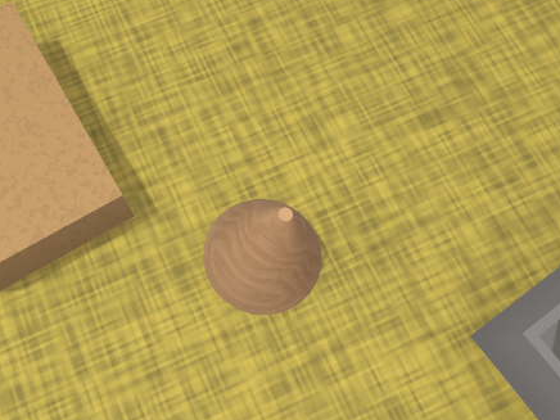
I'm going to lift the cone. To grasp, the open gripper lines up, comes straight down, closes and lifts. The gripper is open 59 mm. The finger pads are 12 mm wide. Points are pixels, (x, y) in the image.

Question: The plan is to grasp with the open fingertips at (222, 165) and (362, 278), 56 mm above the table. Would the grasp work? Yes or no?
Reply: Yes
